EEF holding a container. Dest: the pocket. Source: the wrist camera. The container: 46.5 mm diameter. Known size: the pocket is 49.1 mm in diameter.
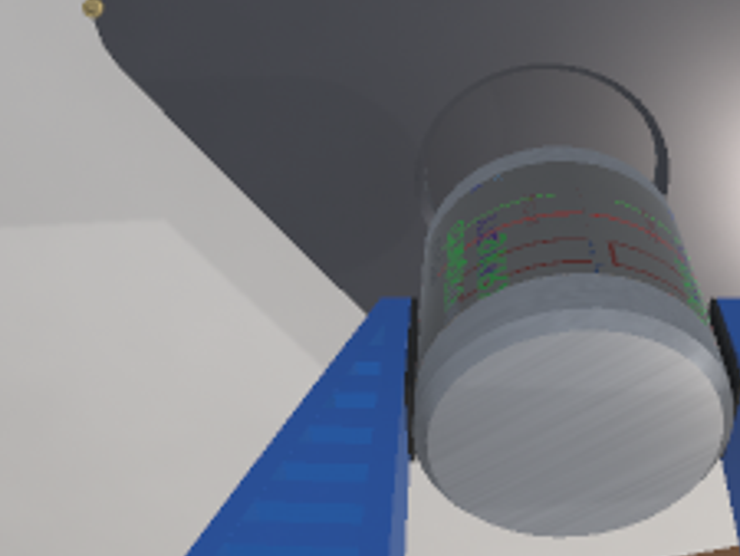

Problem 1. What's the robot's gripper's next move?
It's lined up and straight, so push it straight in.
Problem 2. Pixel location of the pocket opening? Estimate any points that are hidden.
(543, 182)
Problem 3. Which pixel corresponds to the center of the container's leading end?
(552, 254)
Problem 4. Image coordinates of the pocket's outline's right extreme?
(659, 166)
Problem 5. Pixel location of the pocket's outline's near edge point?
(527, 74)
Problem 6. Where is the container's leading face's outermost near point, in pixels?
(538, 152)
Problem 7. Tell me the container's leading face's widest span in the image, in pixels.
231 px
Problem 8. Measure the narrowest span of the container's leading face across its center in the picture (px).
189 px
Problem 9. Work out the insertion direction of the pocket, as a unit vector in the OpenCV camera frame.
[0.00, -0.61, 0.79]
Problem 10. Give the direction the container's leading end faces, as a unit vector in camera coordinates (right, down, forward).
[0.00, -0.61, 0.79]
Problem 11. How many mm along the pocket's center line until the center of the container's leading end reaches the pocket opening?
26.6 mm
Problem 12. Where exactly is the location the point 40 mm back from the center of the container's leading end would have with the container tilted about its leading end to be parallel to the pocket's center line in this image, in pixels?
(572, 408)
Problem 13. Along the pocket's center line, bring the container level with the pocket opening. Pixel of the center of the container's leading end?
(542, 181)
